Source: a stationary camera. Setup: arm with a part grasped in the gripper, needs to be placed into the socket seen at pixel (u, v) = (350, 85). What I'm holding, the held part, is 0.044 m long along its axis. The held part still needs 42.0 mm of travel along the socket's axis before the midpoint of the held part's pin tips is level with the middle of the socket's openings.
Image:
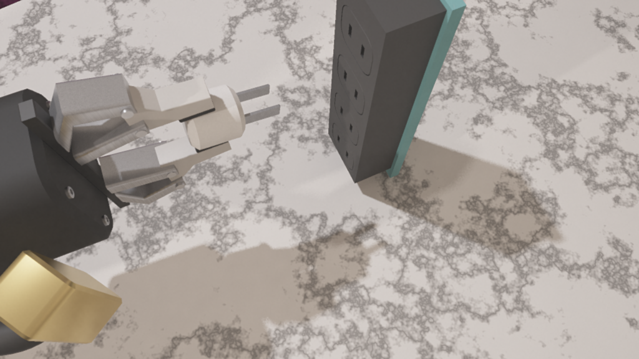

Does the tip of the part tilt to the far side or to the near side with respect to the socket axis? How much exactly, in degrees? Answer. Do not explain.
8 deg to the far side
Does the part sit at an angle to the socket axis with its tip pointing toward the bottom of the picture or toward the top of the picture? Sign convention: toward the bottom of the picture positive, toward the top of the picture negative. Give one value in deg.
4
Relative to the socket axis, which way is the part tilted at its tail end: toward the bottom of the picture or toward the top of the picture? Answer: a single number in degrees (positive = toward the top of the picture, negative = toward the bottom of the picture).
4
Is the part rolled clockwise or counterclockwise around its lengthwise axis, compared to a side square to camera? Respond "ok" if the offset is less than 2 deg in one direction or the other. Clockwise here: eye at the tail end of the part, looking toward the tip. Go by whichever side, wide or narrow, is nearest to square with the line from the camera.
Counterclockwise
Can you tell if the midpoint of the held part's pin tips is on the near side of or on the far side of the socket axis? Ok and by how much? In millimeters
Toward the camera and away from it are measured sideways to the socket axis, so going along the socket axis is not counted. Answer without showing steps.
13 mm to the near side
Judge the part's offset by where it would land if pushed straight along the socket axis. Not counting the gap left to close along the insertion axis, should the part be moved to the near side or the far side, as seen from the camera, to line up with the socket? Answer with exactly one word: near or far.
far
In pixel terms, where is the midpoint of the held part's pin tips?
[274, 98]
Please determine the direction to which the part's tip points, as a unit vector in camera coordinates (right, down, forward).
[0.89, -0.32, 0.31]
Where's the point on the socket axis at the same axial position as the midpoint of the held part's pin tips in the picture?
[276, 114]
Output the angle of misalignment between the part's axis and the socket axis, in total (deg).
9
